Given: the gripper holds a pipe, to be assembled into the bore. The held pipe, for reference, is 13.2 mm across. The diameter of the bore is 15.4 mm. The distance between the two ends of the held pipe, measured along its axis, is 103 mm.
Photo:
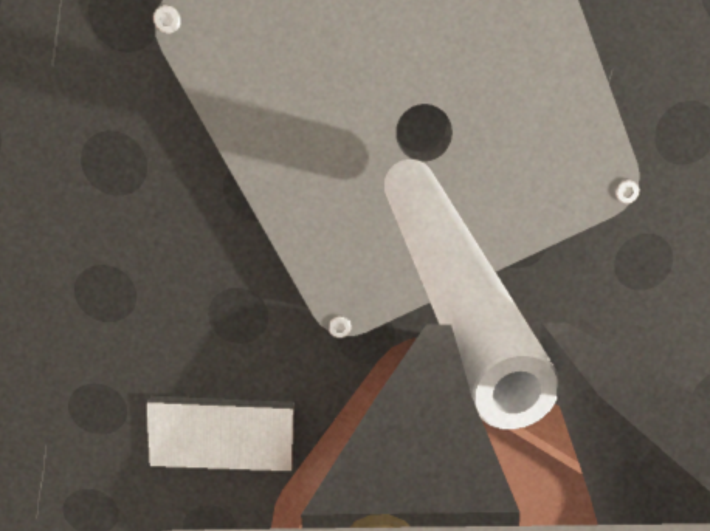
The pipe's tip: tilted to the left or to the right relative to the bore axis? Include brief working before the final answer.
Tip at [409, 184]
50 mm back along its center line: [446, 257]
If it were straight, that would be at [423, 237]
The difference has a component of 23.8 px to the right
At about 4.9 px/mm, that's 23.8 / 4.9 = 4.9 mm
Its rear end leans asin(4.9 / 50) = 6° that way, so its tip points to the left
Answer: left
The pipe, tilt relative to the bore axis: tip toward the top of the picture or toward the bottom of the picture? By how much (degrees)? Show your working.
Tip at [409, 184]
50 mm back along its center line: [446, 257]
If it were straight, that would be at [423, 237]
The difference has a component of 21.0 px toward the bottom of the picture
At about 4.74 px/mm, that's 21.0 / 4.74 = 4.4 mm
Its rear end leans asin(4.4 / 50) = 5° that way, so its tip points toward the top of the picture
Answer: 5° up
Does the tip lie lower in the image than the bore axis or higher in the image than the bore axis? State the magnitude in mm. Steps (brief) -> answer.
Tip at [409, 184], bore at [424, 133]
Gap along the axis ≈ 13.7 mm
Pushed straight in, it lands at [406, 173]
Its miss has a component of 40.6 px toward the bottom of the picture
Scale that way ≈ 3.69 px/mm
Offset = 40.6 / 3.69 = 11.0 mm
Answer: 11.0 mm lower
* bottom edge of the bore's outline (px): [423, 161]
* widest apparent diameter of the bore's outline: 58 px
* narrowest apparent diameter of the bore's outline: 56 px
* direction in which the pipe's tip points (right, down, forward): [-0.15, -0.46, 0.88]
